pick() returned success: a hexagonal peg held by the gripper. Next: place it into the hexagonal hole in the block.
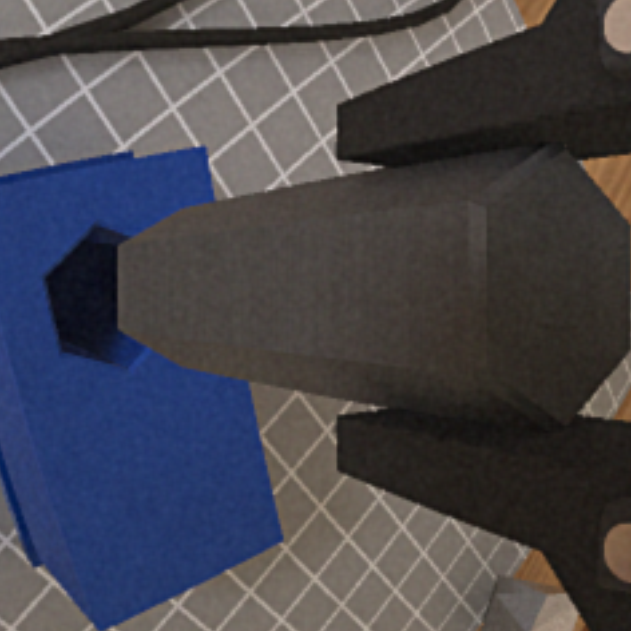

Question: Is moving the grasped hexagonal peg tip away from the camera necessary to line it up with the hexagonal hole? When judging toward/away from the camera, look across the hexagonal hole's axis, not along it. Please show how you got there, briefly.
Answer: Tip at [179, 287], hexagonal hole at [114, 298]
Gap along the axis ≈ 17.5 mm
Pushed straight in, it lands at [141, 281]
Its miss has a component of 23.7 px away from the camera
Scale that way ≈ 4.47 px/mm
Offset = 23.7 / 4.47 = 5.3 mm
Answer: no

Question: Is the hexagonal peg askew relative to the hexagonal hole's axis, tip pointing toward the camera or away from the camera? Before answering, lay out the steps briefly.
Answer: Tip at [179, 287]
50 mm back along its center line: [340, 287]
If it were straight, that would be at [351, 315]
The difference has a component of 15.2 px toward the camera
At about 5.92 px/mm, that's 15.2 / 5.92 = 2.6 mm
Its back end leans asin(2.6 / 50) = 3° that way, so its tip points away from the camera
Answer: away

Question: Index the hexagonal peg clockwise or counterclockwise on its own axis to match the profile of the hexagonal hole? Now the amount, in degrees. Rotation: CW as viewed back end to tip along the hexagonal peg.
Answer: counterclockwise, 14 degrees

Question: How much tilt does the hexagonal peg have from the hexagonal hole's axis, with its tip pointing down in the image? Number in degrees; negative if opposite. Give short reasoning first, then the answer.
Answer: Tip at [179, 287]
50 mm back along its center line: [340, 287]
If it were straight, that would be at [351, 315]
The difference has a component of 24.8 px up in the image
At about 7.68 px/mm, that's 24.8 / 7.68 = 3.2 mm
Its back end leans asin(3.2 / 50) = 4° that way, so its tip points down in the image
Answer: 4

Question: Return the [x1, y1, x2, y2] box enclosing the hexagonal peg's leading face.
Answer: [121, 219, 233, 355]

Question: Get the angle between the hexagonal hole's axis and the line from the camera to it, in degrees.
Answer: 22 degrees

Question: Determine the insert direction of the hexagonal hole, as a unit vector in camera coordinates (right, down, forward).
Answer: [-0.69, -0.07, 0.72]
